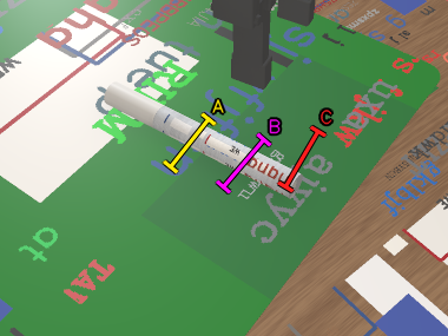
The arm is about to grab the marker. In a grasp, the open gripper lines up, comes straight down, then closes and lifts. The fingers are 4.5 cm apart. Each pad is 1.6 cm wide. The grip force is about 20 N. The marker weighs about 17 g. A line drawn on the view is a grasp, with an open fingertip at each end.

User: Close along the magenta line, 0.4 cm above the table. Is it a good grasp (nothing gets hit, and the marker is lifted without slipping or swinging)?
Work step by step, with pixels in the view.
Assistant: Open fingertips: [223, 186] and [263, 139]
Way in: clear.
The fingers overlap it by 1.2 cm from their tips.
Width at the pads: 1.5 cm
Once gripped, the pads press on it head-on.
Weight: about 17 g
Center of mass: [198, 136], 3.4 cm horizontally from the middle of where it's gripped
The pads can hold that.
Answer: Yes.
